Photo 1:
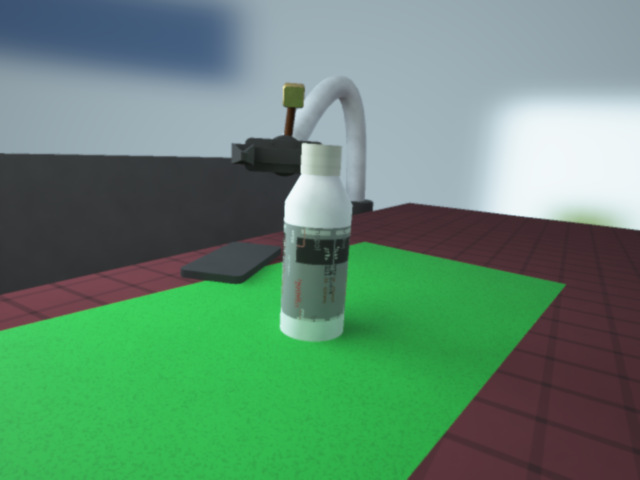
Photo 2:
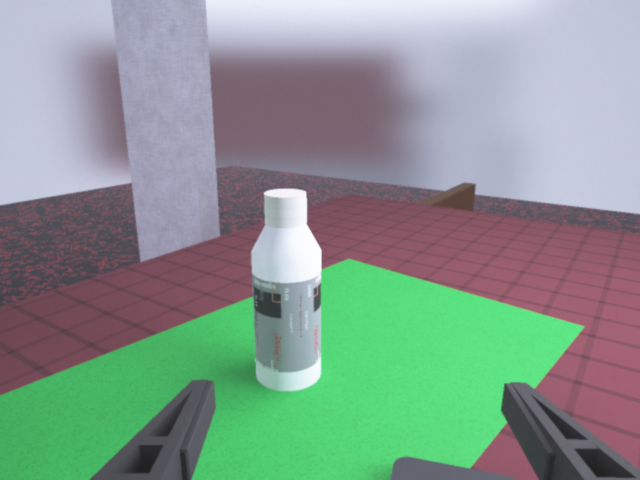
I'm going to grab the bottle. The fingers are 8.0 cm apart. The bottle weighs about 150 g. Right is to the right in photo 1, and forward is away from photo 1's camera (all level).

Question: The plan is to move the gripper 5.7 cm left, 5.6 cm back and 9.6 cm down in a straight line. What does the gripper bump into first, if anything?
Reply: The table
